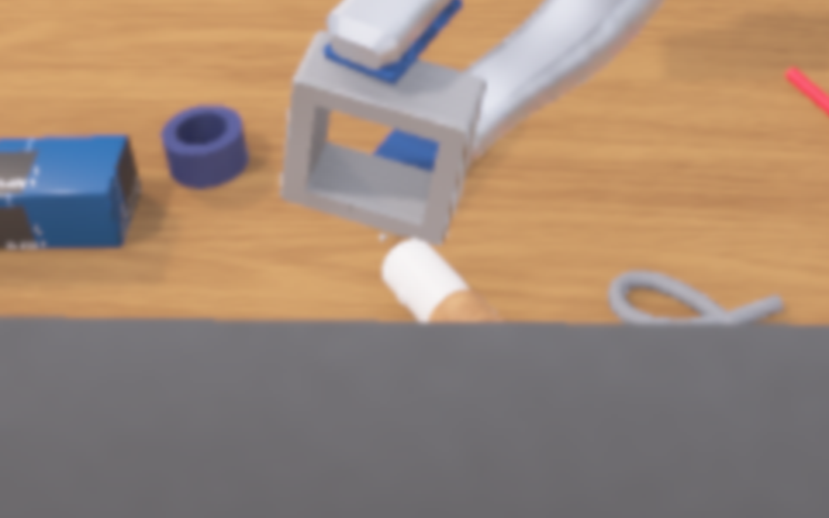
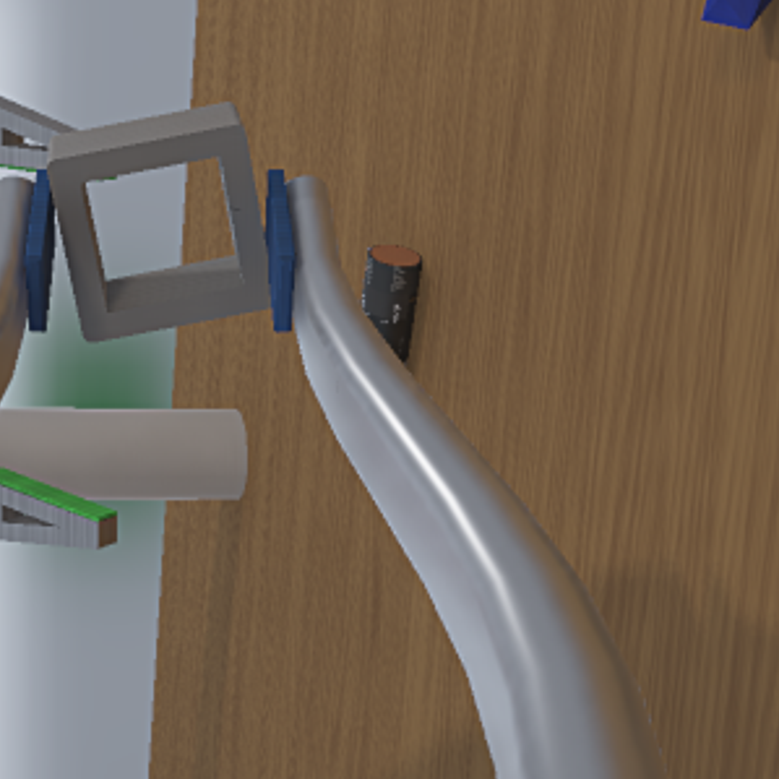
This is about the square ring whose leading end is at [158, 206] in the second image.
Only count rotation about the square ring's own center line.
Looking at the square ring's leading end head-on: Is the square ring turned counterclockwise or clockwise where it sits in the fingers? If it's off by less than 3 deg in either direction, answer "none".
clockwise
